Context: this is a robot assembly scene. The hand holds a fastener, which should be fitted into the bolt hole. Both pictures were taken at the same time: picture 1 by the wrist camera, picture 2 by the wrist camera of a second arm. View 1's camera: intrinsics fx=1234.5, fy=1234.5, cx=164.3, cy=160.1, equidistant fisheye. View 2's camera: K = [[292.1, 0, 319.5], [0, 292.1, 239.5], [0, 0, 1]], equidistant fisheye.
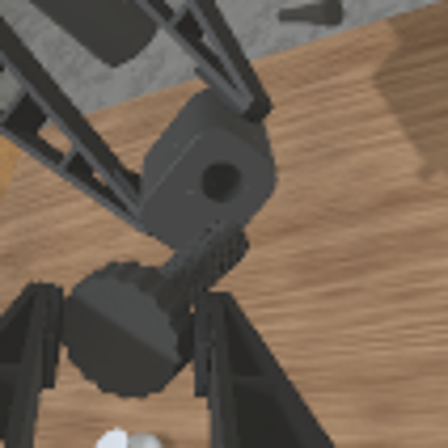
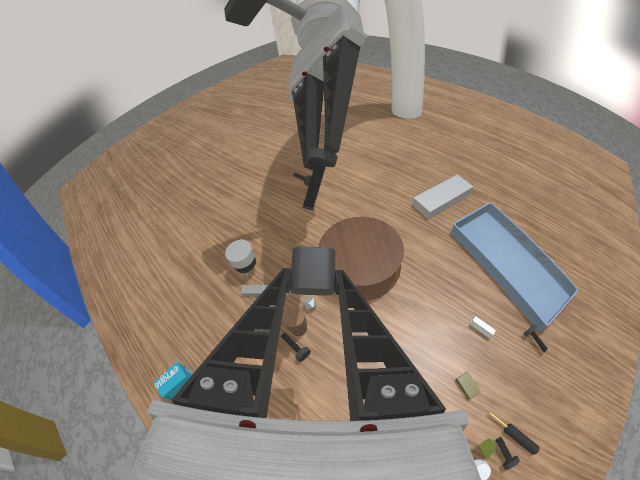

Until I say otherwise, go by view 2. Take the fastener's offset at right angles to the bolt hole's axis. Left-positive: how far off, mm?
1.1 mm
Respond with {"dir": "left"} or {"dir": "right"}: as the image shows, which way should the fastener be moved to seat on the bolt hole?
{"dir": "right"}
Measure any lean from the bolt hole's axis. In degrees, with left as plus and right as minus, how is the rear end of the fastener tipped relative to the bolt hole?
-13.2°
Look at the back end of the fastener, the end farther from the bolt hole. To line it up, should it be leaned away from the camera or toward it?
Away
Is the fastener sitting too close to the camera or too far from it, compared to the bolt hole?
Too close
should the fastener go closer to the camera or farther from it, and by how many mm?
farther from the camera, 1.3 mm
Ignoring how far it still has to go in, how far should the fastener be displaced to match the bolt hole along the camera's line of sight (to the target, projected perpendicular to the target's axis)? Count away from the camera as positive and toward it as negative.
+1.3 mm
